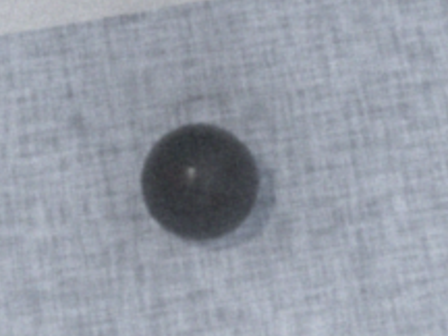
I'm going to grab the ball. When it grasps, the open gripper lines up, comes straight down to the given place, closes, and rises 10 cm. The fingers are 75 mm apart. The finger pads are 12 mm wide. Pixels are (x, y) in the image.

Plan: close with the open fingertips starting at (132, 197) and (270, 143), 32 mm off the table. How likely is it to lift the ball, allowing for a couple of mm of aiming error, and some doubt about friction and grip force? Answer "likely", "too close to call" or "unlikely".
likely
